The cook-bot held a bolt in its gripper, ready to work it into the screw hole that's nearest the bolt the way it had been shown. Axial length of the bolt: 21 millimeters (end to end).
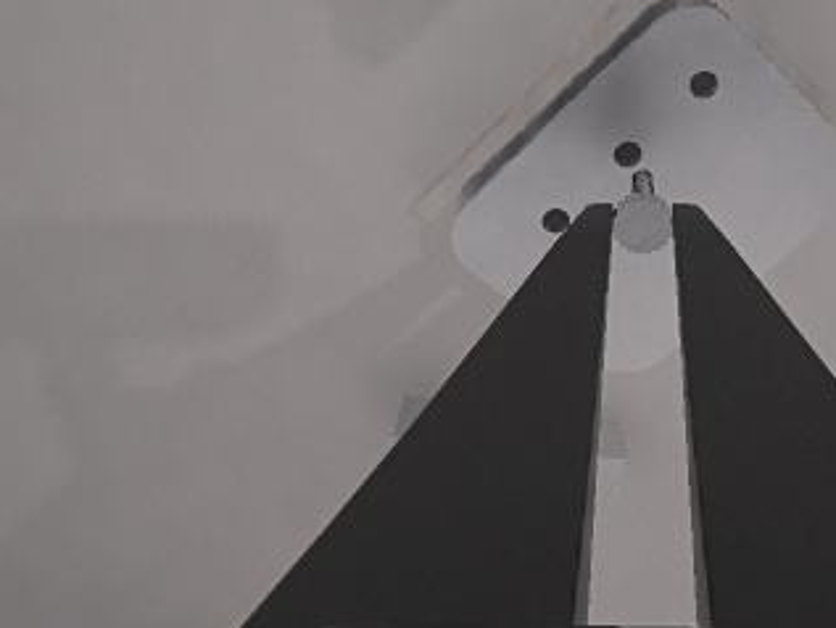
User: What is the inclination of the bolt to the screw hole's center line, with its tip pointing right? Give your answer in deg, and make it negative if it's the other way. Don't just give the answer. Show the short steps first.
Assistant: Tip at [642, 178]
20 mm back along its center line: [642, 226]
If it were straight, that would be at [655, 227]
The difference has a component of 12.1 px left
At about 5.15 px/mm, that's 12.1 / 5.15 = 2.3 mm
Its tail end leans asin(2.3 / 20) = 7° that way, so its tip points right
Final answer: 7
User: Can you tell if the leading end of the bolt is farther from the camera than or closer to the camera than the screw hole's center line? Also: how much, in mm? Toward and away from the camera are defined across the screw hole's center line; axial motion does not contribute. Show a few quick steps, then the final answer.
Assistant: Tip at [642, 178], screw hole at [627, 154]
Gap along the axis ≈ 6.9 mm
Pushed straight in, it lands at [639, 164]
Its miss has a component of 11.9 px farther from the camera
Scale that way ≈ 3.91 px/mm
Offset = 11.9 / 3.91 = 3.0 mm
Final answer: Farther, 3.0 mm
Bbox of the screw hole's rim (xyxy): [613, 141, 642, 167]
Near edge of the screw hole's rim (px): [624, 142]
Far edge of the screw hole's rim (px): [631, 167]
